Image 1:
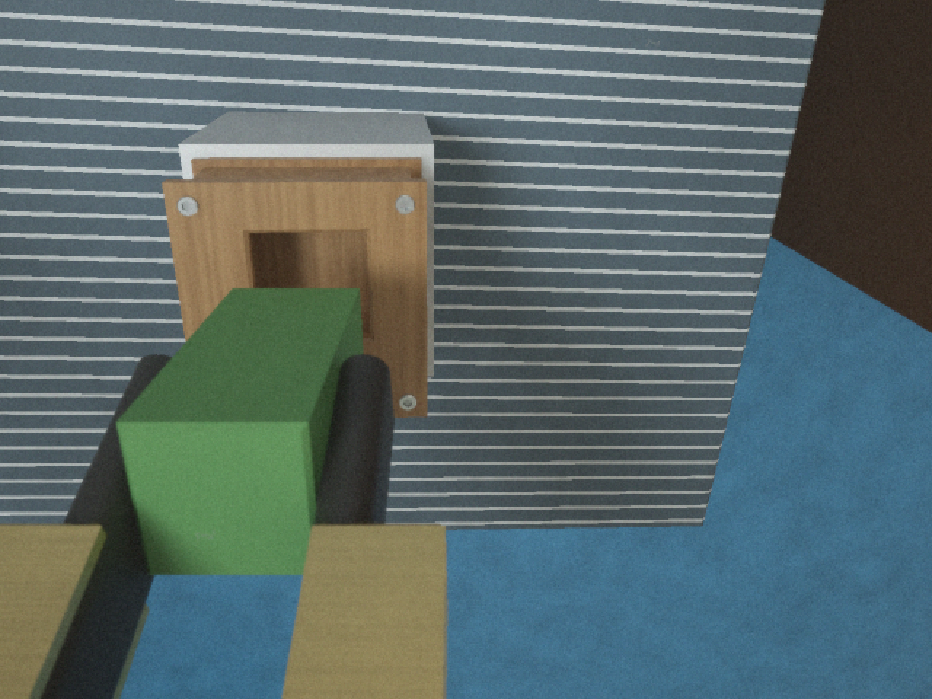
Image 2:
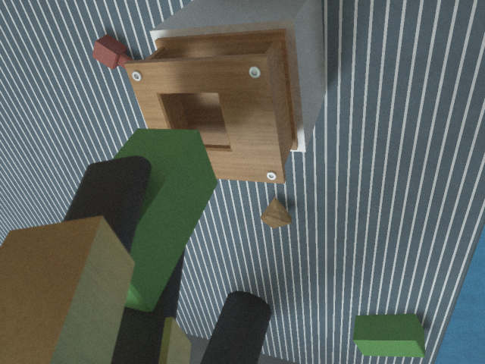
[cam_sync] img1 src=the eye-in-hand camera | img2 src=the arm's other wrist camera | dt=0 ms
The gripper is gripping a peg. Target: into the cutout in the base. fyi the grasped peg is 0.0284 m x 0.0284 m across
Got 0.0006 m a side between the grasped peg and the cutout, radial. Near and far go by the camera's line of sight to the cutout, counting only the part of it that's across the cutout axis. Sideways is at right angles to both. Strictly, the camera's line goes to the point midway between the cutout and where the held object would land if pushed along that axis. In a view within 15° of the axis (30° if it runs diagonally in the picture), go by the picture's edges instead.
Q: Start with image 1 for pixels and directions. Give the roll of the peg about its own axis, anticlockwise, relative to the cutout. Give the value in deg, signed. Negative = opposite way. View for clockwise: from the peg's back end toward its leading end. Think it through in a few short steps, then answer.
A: Across its leading end, its midline runs from (245, 345) to (359, 345)
Matched to the cutout, that would run from (245, 344) to (359, 345)
So it's rolled about 1° anticlockwise
Answer: +1
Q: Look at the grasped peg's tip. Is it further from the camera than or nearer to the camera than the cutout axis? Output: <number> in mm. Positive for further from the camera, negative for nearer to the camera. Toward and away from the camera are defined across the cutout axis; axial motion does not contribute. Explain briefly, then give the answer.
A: Image 1: leading end at (302, 345), cutout at (311, 288)
Image 2: leading end at (179, 154), cutout at (194, 122)
Let g be the gap along the axis, d the offset away from image 1's camera, and s the offset to the right in image 1
s ≈ 1.3 mm
In image 1 it looks 13.2 mm out along the axis: 0.36 g + 0.93 d - 0.01 s = 13.2
In image 2 it looks 14.5 mm out along the axis: 0.66 g - 0.36 d - 0.66 s = 14.5
Solving: g = 25.6 mm, d = 4.3 mm
Answer: +4.3
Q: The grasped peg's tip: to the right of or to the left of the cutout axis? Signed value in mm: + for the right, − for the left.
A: +1.3
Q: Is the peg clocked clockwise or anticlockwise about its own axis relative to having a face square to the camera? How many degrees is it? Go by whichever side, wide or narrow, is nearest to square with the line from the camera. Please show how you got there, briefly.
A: Across its leading end, its midline runs from (245, 345) to (359, 345)
Square to the camera, that would run from (248, 319) to (354, 369)
So it's rolled about 28° anticlockwise
Answer: 28° anticlockwise
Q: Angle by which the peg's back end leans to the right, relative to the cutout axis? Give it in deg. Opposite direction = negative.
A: -5
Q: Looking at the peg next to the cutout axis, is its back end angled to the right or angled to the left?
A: Left
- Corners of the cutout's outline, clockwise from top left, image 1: (247, 233), (366, 232), (370, 339), (258, 341)
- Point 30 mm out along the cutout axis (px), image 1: (298, 335)
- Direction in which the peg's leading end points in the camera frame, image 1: [0.00, -0.39, 0.92]
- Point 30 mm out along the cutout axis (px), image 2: (165, 160)
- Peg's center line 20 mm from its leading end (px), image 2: (157, 188)
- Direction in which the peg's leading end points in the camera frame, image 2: [0.32, -0.68, 0.65]
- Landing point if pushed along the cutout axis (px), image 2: (203, 122)
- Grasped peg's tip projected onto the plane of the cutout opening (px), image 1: (312, 304)
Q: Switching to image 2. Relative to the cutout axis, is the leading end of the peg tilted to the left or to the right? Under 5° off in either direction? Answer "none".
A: none
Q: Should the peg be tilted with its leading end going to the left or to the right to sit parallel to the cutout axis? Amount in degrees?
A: 3° right
